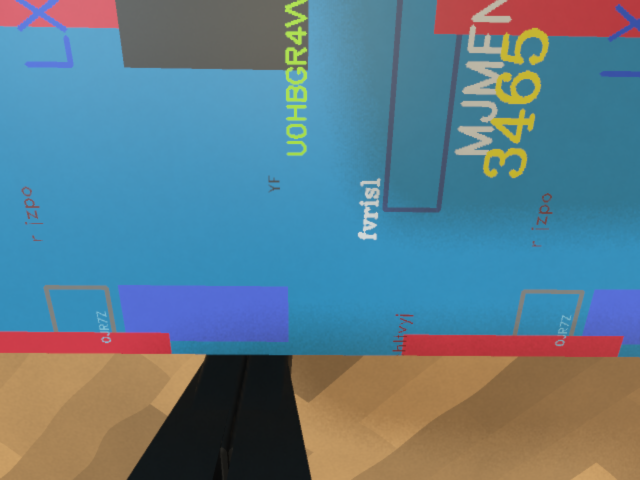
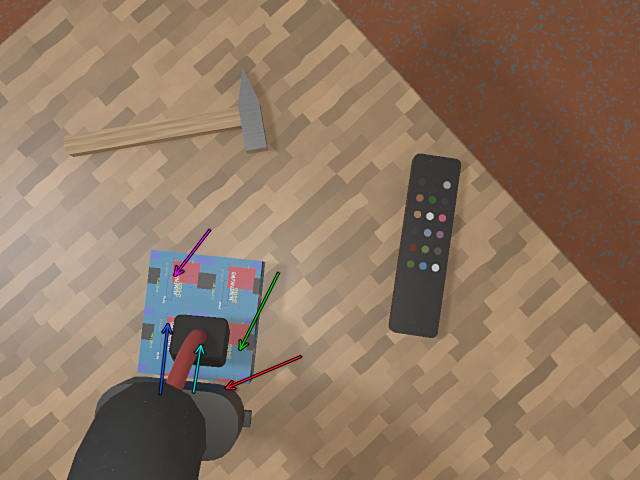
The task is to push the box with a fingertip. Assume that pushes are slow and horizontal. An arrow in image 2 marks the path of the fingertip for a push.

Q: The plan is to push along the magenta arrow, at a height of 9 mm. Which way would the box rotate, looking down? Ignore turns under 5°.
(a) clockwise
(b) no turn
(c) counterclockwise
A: c

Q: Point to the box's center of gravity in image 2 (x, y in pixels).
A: (203, 315)
